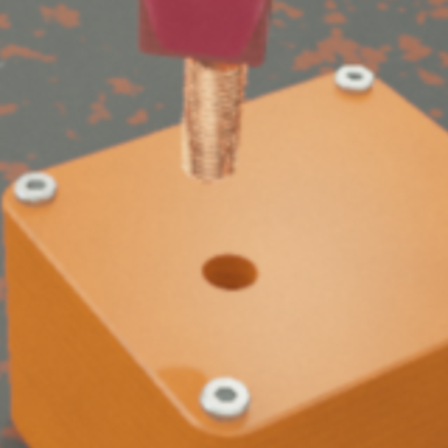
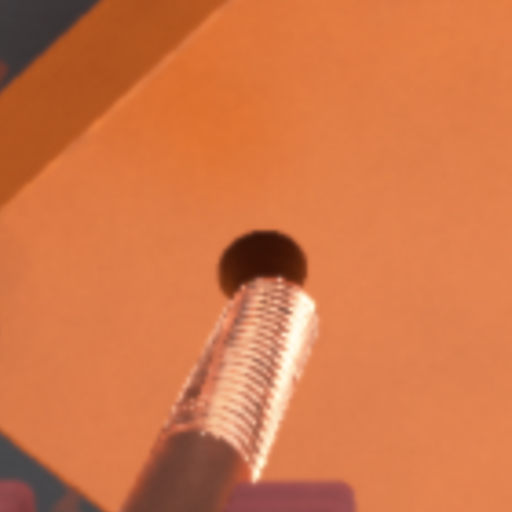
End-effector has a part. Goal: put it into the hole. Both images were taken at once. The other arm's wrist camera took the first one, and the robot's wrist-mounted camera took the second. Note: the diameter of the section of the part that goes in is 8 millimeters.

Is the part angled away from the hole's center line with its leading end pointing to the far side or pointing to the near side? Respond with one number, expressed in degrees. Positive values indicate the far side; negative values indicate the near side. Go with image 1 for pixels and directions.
17

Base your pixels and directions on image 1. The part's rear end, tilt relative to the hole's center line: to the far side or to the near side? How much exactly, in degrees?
17° to the near side
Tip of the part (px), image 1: (209, 163)
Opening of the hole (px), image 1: (230, 272)
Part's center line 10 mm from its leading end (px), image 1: (212, 119)
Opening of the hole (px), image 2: (262, 270)
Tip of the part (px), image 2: (273, 317)
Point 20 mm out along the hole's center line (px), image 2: (280, 361)
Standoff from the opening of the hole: 19.8 mm
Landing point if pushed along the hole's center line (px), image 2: (257, 232)
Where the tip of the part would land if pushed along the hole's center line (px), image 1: (203, 270)
